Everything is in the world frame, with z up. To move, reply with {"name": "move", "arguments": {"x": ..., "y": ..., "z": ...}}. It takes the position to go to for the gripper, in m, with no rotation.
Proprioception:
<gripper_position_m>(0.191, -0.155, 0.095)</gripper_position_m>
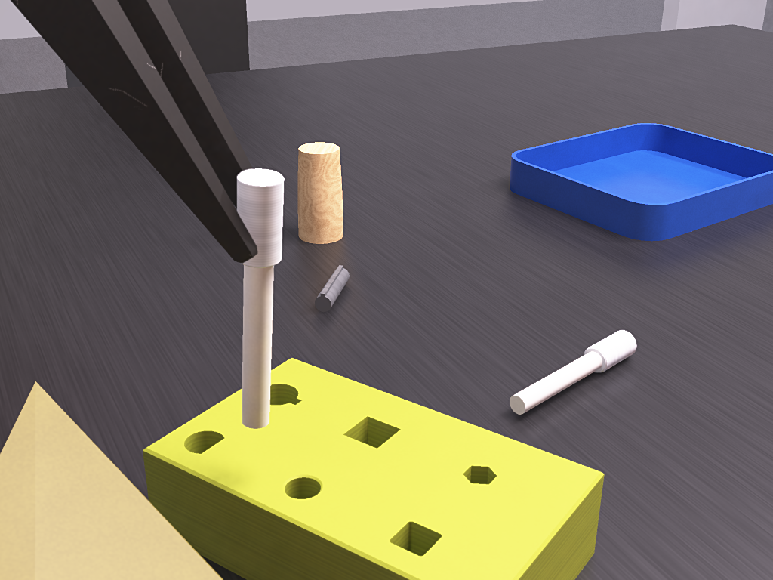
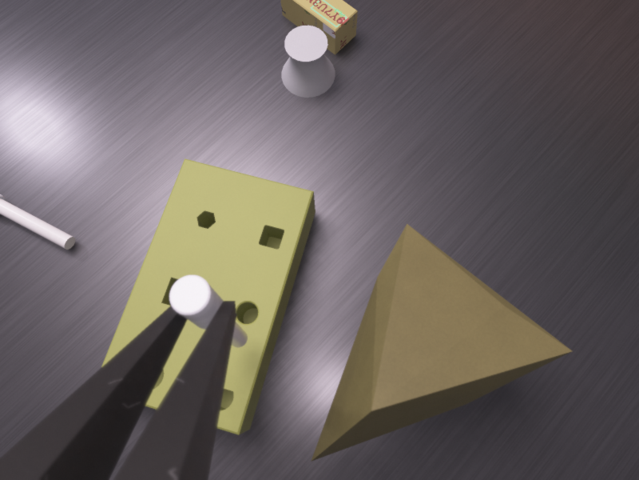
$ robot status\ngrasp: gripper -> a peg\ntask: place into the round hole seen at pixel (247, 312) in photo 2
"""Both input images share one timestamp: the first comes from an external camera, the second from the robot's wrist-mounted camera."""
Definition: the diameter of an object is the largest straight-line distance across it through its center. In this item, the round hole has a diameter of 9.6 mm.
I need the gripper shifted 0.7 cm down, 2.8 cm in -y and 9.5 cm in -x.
{"name": "move", "arguments": {"x": 0.096, "y": -0.183, "z": 0.088}}
